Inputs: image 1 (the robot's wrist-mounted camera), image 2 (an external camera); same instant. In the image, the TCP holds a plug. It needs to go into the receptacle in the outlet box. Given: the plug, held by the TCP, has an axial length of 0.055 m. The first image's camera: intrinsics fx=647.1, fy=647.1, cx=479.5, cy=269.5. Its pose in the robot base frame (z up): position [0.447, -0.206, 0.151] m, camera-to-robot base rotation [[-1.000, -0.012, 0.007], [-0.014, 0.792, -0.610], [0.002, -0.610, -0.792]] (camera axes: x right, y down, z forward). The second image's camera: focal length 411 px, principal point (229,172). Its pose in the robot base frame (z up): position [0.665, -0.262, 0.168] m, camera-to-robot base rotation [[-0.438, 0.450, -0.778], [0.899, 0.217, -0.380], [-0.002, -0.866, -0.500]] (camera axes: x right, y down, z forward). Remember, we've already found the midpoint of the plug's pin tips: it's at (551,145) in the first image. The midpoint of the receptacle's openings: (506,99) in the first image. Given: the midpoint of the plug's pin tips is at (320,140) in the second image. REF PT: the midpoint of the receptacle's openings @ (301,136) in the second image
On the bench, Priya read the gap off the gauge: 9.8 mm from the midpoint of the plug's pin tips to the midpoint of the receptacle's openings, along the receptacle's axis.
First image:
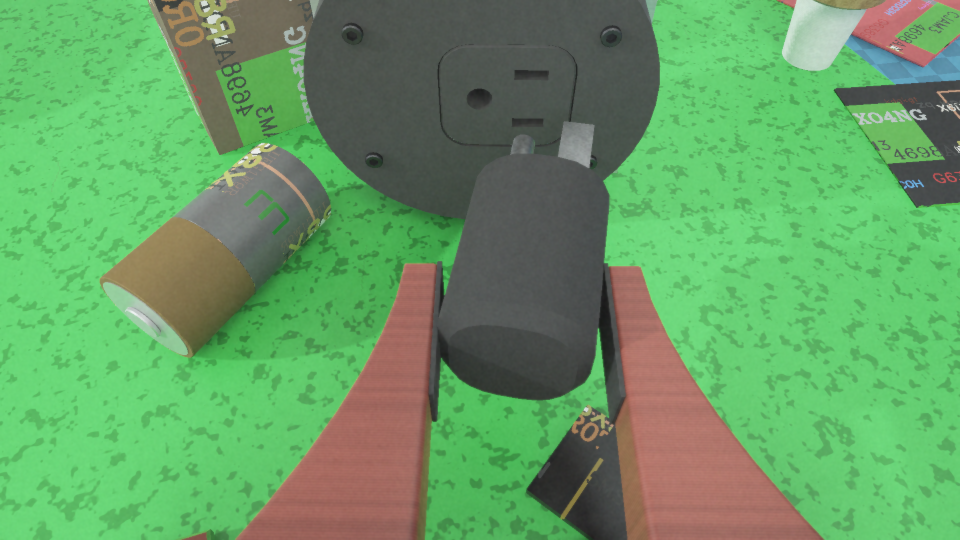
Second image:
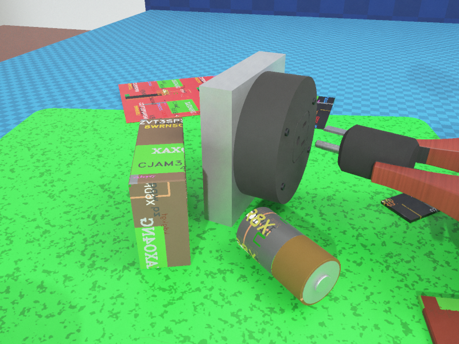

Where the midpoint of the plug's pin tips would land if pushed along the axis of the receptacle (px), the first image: (549,115)
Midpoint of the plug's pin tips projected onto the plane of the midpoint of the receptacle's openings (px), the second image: (305,137)

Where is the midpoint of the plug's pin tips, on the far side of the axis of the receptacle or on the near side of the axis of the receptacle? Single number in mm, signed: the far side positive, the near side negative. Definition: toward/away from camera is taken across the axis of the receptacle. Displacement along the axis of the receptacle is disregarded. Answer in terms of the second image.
+10.7

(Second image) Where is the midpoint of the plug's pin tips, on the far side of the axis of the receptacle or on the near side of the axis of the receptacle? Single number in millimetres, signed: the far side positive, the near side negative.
+10.7
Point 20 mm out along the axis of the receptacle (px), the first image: (507,162)
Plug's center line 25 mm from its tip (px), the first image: (535,231)

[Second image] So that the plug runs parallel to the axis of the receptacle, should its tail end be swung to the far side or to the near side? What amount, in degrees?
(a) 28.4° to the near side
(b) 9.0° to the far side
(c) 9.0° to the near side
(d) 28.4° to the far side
b
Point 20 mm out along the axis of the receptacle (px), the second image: (334,143)
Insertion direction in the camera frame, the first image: [0.01, -0.79, 0.61]

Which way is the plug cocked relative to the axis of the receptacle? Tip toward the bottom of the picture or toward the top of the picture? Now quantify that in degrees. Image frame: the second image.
Up, 4.2°

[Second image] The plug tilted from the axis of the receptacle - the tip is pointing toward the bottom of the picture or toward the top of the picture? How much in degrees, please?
Up, 4.2°
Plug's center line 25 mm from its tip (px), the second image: (359,150)
